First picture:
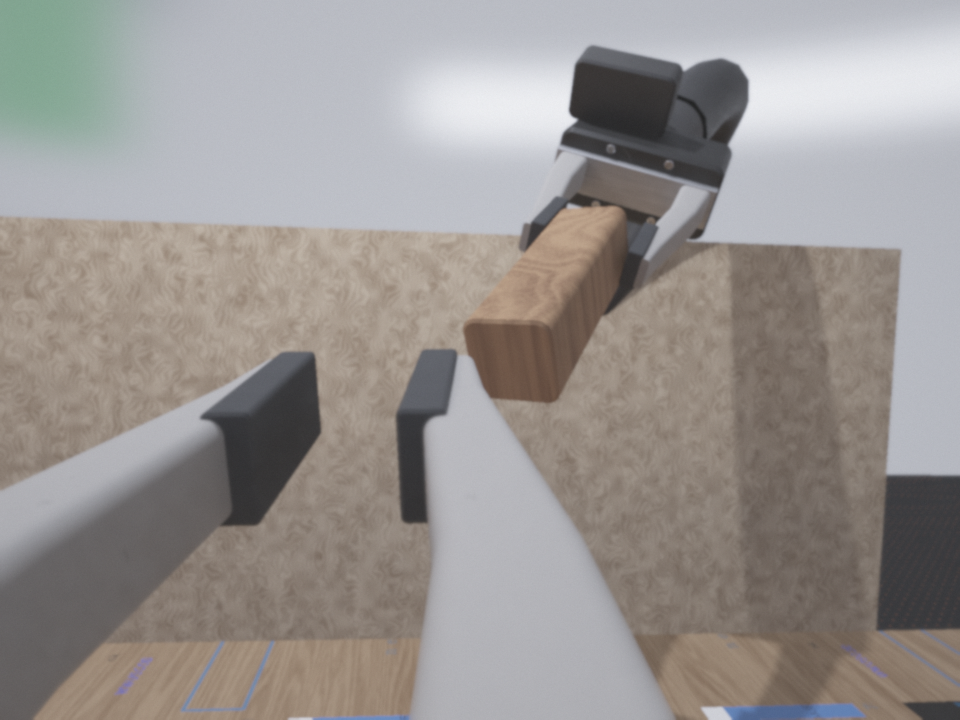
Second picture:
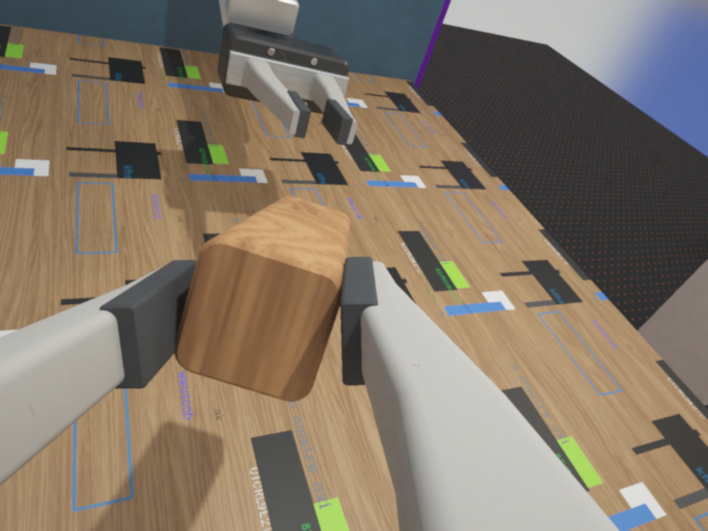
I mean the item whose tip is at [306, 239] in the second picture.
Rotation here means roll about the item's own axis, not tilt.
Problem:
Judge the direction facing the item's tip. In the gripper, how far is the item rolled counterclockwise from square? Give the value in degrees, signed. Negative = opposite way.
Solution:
19
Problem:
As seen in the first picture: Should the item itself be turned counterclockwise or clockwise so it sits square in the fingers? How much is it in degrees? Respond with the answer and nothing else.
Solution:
clockwise, 19 degrees
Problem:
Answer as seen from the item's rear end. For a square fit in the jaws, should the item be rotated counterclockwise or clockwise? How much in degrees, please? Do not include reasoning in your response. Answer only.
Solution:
counterclockwise, 19 degrees
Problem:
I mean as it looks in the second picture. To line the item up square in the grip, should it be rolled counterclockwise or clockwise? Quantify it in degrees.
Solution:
counterclockwise, 19 degrees
